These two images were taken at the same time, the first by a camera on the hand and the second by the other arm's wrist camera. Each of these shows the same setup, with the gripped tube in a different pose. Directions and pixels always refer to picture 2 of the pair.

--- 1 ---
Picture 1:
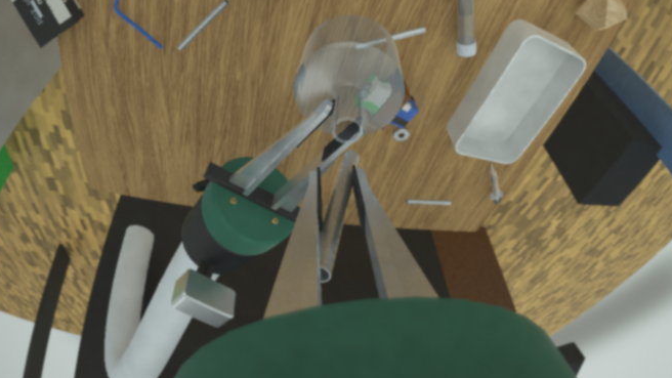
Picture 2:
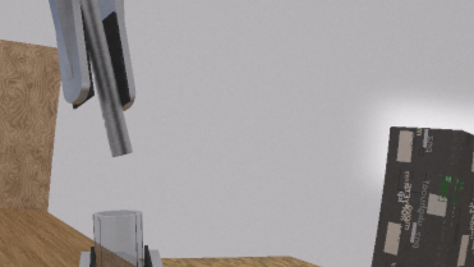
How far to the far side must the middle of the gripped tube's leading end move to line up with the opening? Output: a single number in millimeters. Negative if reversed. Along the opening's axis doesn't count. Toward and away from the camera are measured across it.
-0.8

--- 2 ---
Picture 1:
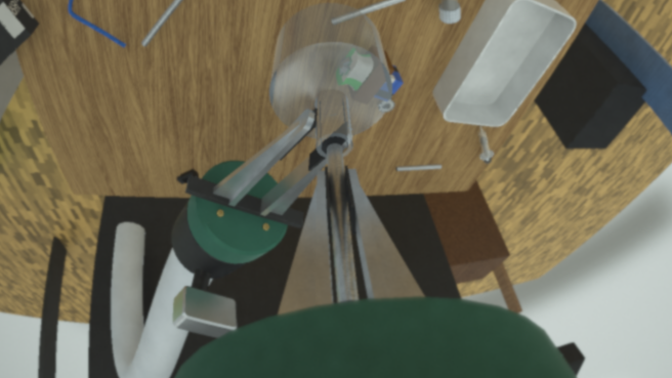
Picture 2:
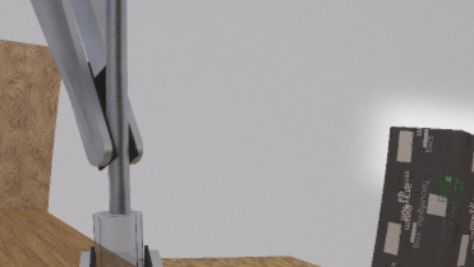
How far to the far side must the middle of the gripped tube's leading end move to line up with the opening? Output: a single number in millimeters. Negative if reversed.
1.3
